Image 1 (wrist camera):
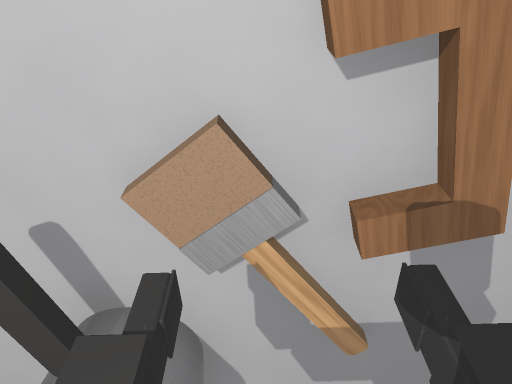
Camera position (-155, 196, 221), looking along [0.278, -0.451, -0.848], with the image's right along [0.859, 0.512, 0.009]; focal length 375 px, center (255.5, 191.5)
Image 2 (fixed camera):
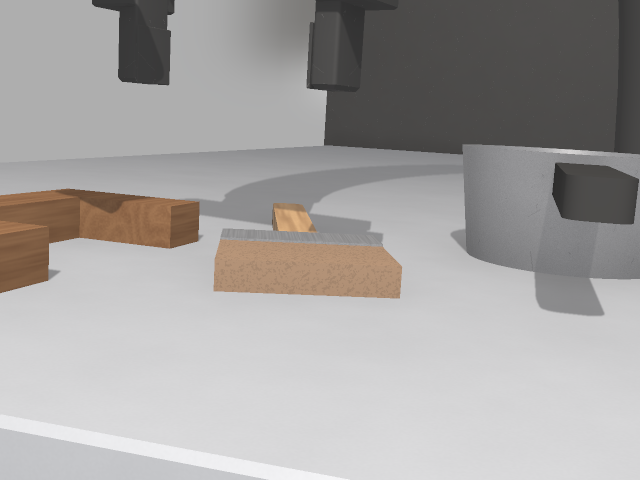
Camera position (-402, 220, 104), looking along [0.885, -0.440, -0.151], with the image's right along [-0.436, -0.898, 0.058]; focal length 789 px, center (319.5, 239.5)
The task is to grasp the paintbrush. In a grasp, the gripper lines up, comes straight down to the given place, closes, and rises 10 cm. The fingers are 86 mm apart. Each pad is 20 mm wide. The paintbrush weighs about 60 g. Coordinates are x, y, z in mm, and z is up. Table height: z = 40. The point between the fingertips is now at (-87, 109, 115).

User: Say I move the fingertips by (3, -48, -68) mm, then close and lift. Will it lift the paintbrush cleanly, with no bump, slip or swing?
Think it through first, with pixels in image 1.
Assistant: Open fingertips: (169, 254) and (310, 249)
Their height above the table: 7 mm
Way in: clear.
The fingers overlap it by 6 mm from their tips.
Width at the pads: 66 mm
Once gripped, the pads press on it about 20° from head-on.
Weight: about 60 g
Center of mass: (251, 240), 13 mm horizontally from the middle of where it's gripped
The pads can hold that.
Answer: Yes
